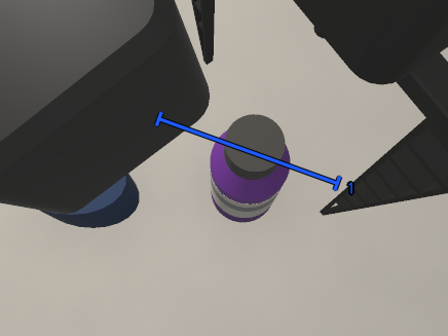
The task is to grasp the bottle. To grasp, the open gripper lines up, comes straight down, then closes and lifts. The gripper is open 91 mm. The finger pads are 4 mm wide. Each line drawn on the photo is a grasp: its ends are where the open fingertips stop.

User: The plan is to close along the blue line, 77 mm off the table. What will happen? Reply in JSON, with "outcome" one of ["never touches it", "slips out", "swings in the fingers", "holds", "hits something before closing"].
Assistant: {"outcome": "holds"}
